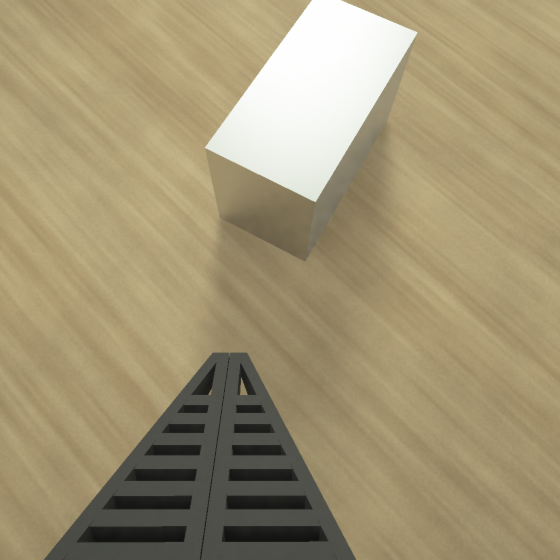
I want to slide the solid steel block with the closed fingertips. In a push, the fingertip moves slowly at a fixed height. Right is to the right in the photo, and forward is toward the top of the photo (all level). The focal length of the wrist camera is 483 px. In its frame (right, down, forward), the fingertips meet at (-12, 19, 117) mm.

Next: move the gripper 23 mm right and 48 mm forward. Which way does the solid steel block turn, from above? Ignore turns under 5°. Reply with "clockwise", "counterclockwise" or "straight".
counterclockwise
